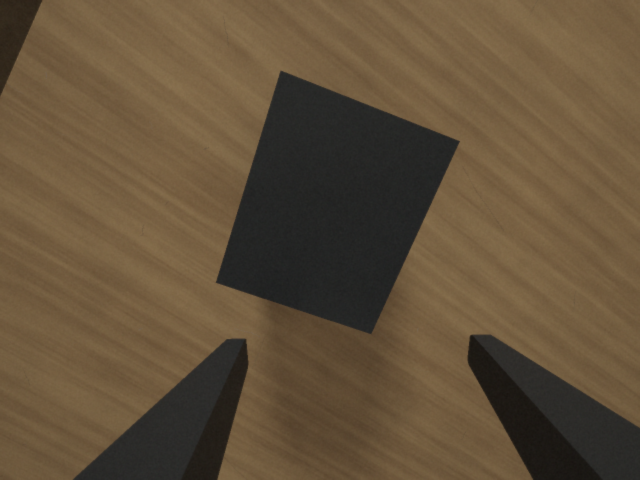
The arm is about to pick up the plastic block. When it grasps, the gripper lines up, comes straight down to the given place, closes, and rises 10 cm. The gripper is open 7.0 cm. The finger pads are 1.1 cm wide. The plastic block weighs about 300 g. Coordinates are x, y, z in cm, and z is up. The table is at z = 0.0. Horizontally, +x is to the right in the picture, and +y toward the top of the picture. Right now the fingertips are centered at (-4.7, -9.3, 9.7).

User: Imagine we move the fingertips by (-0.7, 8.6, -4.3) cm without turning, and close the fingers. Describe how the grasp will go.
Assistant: It slips out as the fingers close.

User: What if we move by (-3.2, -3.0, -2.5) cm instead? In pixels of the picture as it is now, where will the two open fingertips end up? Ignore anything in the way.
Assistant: (186, 379) and (356, 377)

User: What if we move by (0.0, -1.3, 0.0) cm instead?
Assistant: (249, 386) and (463, 382)

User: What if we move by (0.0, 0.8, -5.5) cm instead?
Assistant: (270, 266) and (423, 263)

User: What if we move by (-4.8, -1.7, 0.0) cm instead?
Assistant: (105, 394) and (316, 391)
